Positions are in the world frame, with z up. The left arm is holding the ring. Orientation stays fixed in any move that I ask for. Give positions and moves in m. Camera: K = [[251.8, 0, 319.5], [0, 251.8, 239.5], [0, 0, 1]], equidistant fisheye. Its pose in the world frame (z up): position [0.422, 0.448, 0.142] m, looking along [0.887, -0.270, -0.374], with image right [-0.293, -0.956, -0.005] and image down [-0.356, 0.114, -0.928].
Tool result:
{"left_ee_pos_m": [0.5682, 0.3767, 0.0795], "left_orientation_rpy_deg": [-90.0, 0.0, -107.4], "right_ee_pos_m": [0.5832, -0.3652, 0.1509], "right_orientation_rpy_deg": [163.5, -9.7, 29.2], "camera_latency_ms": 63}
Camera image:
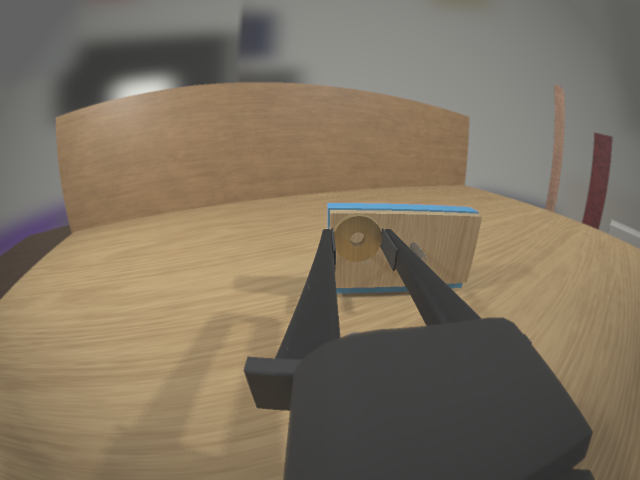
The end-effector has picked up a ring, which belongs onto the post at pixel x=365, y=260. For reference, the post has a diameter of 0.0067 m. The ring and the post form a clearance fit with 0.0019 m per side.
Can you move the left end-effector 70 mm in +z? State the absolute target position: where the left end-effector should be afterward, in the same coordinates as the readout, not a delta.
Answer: [0.5682, 0.3767, 0.1495]

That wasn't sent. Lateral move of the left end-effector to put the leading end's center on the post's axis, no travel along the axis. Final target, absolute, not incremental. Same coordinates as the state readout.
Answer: [0.5654, 0.3677, 0.0561]
